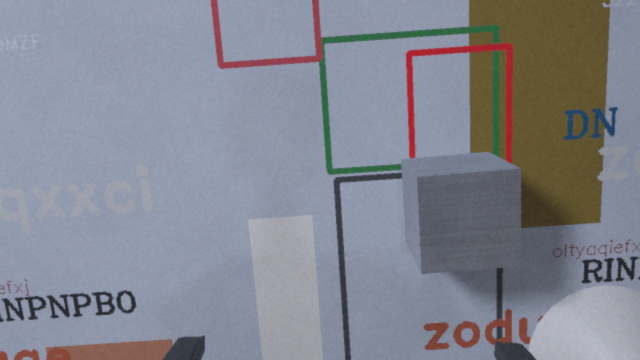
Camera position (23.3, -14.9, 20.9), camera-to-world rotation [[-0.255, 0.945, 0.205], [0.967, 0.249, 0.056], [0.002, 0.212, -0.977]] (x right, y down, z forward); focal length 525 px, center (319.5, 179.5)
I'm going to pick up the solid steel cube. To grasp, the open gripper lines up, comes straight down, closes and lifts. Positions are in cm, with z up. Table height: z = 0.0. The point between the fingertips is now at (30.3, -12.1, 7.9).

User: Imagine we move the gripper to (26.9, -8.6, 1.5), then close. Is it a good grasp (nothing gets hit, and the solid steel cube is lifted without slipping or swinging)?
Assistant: Yes

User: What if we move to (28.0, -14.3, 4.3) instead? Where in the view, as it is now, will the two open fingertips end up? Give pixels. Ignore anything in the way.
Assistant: (178, 209) and (419, 213)
